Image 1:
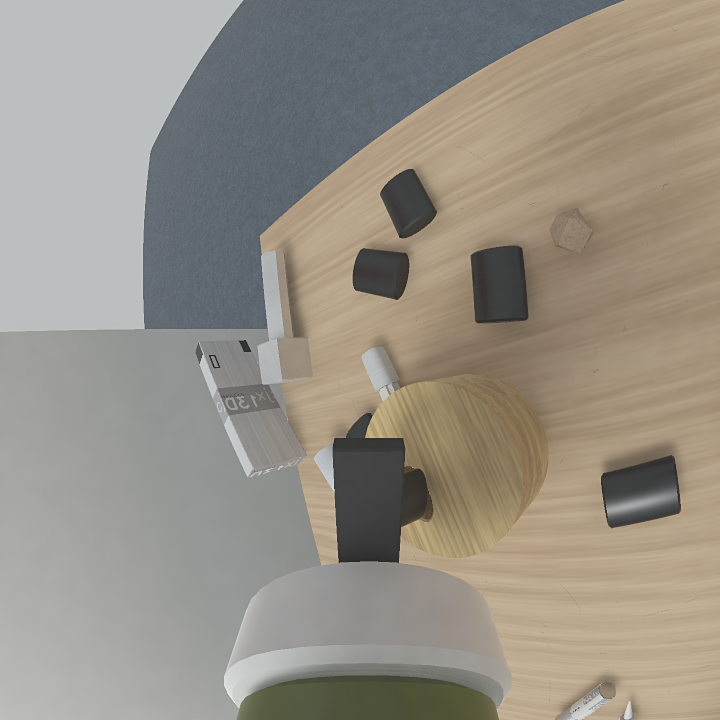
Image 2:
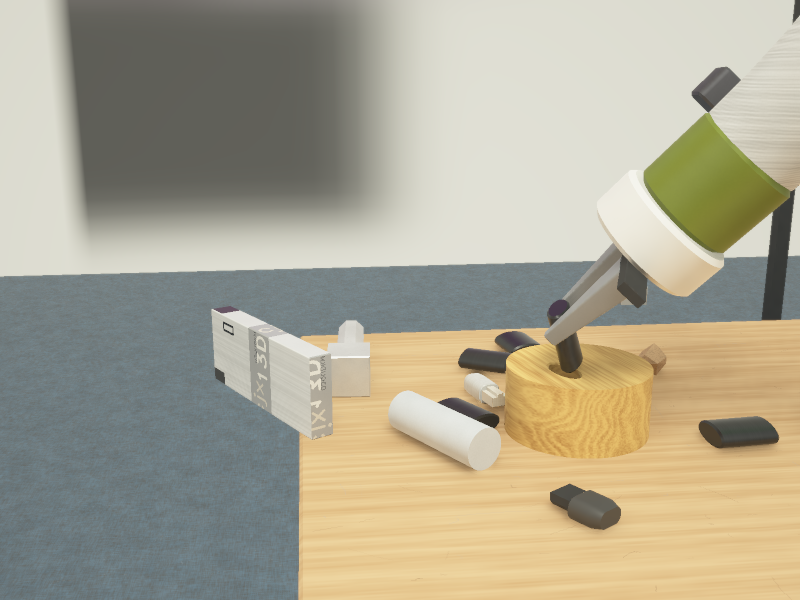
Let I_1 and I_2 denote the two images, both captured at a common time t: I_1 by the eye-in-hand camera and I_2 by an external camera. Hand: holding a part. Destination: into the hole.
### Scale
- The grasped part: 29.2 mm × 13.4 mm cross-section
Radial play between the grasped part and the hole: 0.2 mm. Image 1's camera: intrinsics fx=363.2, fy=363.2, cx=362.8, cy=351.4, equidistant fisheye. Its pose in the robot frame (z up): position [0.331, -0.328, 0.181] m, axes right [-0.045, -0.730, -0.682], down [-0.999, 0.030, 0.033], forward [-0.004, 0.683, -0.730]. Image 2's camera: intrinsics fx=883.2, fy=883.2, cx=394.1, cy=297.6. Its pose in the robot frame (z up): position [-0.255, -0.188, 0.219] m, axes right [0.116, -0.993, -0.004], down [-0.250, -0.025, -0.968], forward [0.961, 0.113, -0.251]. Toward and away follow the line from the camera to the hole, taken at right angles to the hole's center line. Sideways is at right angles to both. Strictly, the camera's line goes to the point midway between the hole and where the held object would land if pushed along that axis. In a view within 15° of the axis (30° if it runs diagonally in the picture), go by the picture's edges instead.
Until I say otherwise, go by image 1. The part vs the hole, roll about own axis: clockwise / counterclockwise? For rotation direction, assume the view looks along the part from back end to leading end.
clockwise
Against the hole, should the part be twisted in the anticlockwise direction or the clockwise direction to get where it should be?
anticlockwise
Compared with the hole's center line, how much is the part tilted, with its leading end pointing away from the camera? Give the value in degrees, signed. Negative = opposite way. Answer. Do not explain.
-15.6
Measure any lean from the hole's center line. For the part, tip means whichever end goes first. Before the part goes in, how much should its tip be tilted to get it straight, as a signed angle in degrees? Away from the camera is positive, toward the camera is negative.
+15.6°
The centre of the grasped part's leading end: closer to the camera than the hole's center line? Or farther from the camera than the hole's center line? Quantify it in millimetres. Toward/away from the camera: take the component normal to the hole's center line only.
5.2 mm closer
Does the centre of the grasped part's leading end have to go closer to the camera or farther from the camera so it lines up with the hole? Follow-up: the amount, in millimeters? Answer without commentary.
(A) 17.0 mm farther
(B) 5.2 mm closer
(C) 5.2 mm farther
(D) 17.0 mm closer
C
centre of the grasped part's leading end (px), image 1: (419, 494)
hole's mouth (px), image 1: (416, 493)
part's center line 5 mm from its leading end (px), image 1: (411, 497)
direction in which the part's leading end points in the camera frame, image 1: [0.85, -0.12, 0.51]
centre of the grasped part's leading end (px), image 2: (572, 363)
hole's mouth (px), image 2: (564, 370)
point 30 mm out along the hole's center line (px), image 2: (566, 322)
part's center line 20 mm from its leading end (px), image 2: (564, 333)
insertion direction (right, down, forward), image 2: [0.00, 0.97, 0.25]
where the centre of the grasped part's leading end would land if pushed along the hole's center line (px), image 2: (571, 369)
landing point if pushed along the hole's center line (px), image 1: (424, 491)
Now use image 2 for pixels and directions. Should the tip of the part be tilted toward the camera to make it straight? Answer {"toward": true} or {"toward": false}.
{"toward": true}
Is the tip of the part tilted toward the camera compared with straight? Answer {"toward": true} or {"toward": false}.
{"toward": false}
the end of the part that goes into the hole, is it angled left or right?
right
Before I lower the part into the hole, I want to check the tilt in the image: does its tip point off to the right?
Yes
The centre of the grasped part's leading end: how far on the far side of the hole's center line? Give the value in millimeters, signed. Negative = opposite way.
2.7
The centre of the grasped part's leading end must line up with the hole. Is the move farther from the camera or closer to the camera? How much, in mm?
2.7 mm closer
